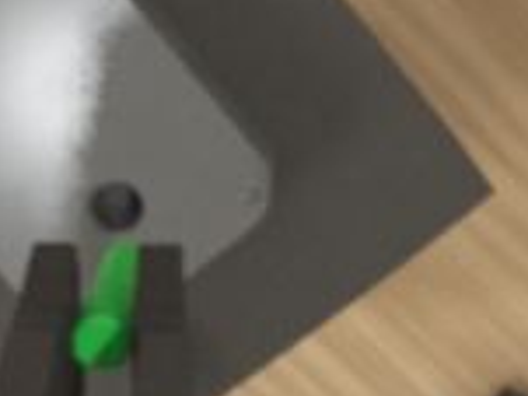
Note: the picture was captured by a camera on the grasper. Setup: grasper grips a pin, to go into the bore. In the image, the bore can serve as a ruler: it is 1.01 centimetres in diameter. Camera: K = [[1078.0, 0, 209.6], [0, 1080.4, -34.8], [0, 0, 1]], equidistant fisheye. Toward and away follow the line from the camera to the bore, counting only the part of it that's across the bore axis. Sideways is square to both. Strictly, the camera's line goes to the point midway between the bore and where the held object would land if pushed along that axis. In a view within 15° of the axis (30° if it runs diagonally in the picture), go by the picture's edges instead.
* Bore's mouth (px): (117, 207)
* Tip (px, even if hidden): (129, 263)
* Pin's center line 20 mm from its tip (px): (115, 302)
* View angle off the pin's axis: 18 degrees
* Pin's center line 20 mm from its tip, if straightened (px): (110, 307)
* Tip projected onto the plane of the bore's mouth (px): (151, 210)
